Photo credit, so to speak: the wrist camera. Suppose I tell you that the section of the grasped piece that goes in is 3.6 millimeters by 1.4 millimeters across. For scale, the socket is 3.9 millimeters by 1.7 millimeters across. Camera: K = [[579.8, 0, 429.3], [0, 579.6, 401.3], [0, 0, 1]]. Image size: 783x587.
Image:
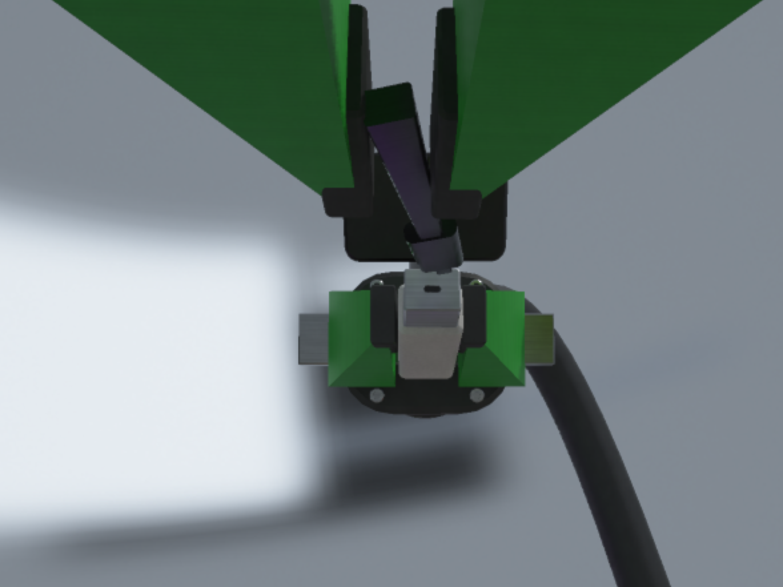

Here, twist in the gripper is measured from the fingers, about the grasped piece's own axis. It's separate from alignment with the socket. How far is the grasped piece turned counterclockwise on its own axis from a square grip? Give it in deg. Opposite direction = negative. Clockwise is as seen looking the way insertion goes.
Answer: 8
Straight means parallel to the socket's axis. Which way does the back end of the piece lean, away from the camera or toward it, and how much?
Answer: Toward the camera, 17 degrees.
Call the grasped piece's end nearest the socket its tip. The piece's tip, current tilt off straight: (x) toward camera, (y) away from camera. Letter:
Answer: y
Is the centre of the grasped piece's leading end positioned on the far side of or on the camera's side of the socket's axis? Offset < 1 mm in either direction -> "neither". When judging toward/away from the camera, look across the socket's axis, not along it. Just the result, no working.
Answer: neither
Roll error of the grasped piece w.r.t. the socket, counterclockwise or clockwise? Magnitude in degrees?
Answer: Counterclockwise, 7 deg
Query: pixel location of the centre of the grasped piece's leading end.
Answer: (444, 270)
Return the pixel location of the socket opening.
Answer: (432, 288)
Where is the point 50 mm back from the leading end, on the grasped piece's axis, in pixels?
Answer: (411, 173)
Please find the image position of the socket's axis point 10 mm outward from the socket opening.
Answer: (434, 266)
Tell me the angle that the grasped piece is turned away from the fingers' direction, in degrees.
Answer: 17 deg
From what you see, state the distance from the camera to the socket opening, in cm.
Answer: 13.8 cm
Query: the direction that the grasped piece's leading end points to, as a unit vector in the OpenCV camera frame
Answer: [0.11, 0.04, 0.99]
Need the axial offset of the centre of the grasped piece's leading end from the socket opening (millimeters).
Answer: 7.6 mm
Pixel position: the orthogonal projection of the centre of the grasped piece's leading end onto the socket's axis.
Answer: (434, 271)
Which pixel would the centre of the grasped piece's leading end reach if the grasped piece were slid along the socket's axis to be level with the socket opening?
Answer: (442, 288)
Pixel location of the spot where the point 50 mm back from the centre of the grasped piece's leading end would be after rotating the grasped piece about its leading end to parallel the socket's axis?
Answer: (468, 83)
